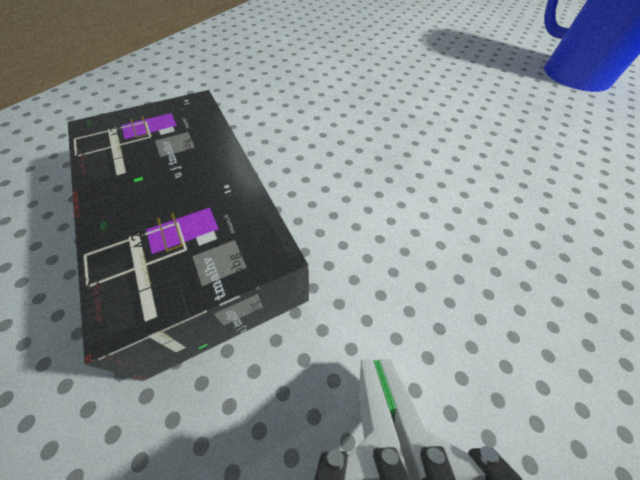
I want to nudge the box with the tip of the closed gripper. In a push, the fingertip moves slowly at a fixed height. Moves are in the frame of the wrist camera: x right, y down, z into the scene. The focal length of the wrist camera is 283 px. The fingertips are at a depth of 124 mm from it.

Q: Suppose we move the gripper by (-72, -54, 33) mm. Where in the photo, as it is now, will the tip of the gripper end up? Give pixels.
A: (233, 252)

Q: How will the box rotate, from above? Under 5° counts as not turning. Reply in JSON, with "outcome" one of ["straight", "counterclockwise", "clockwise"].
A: {"outcome": "straight"}
